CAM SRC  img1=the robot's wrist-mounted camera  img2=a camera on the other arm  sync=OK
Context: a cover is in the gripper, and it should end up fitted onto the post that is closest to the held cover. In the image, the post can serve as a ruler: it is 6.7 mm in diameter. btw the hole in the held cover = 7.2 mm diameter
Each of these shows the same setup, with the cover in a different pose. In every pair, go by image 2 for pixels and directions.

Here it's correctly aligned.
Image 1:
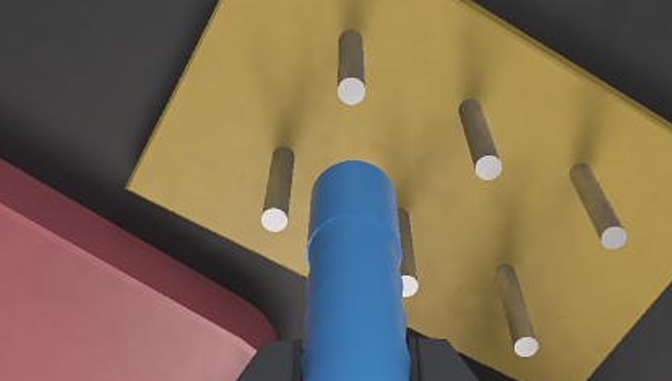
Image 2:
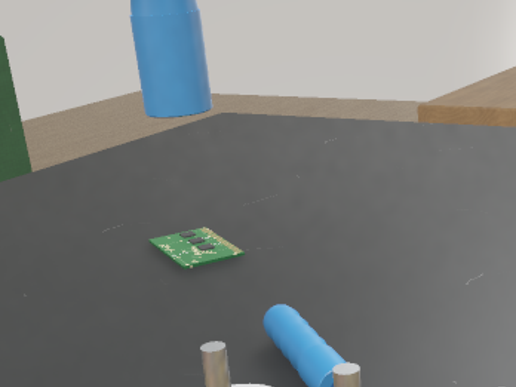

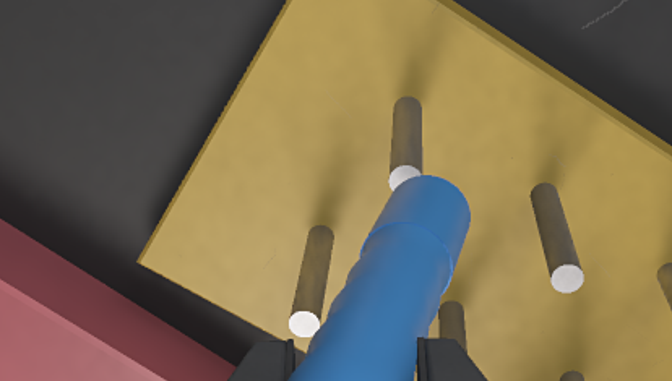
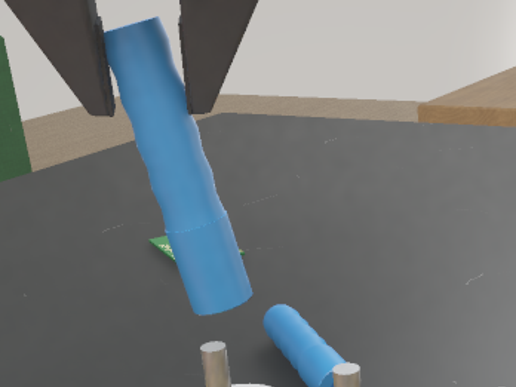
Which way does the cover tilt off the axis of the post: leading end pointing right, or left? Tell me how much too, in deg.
Right, 10 degrees
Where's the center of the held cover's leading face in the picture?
(223, 302)
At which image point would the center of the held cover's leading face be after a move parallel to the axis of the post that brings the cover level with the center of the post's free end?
(229, 347)

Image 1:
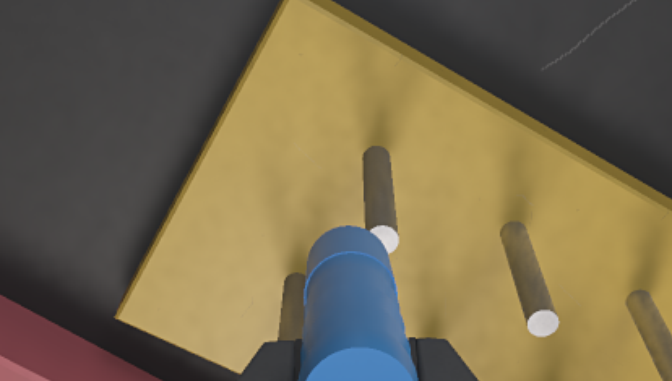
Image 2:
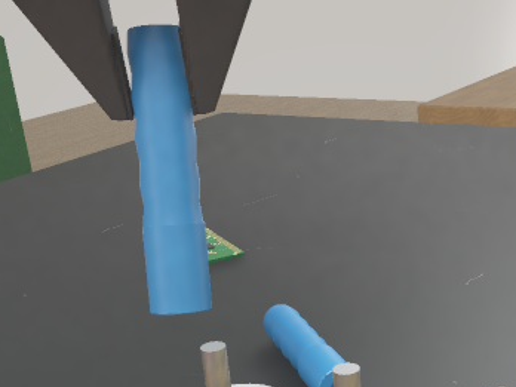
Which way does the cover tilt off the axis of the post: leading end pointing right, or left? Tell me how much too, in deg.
Left, 3 degrees
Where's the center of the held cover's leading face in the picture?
(181, 311)
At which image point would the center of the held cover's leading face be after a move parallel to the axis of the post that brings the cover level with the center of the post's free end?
(187, 348)

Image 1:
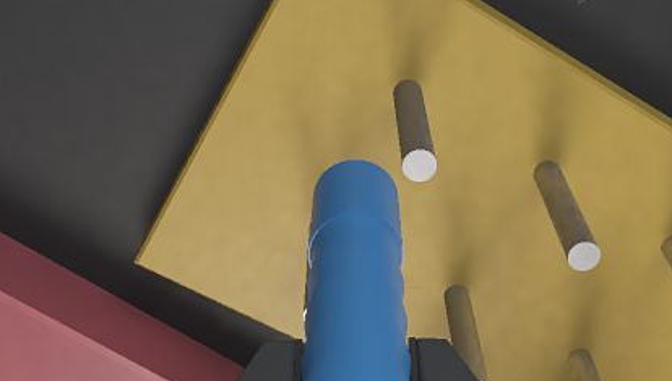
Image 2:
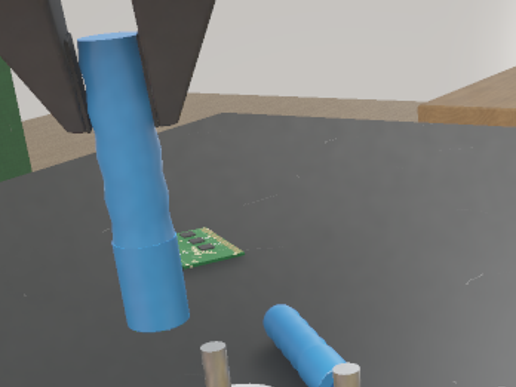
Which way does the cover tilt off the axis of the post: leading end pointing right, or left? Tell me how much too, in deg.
Right, 1 degree
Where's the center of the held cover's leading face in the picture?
(158, 320)
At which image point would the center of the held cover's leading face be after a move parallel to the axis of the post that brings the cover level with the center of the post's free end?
(164, 354)

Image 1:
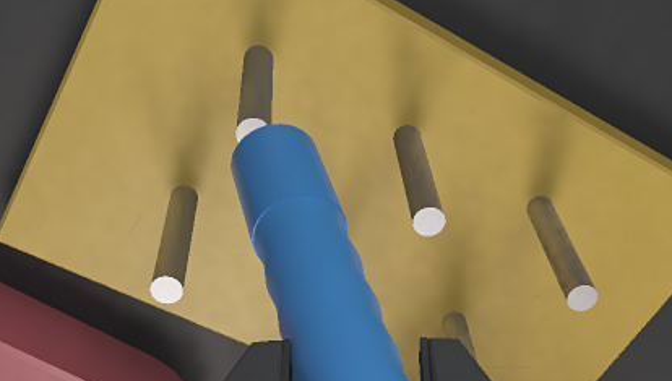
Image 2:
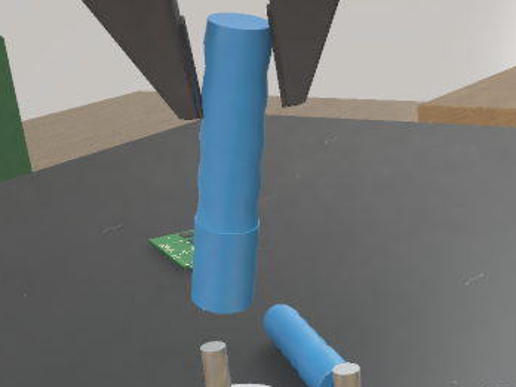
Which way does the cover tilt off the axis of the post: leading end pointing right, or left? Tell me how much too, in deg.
Left, 10 degrees
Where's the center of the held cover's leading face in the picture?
(222, 298)
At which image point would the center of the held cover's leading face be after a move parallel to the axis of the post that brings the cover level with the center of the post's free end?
(228, 344)
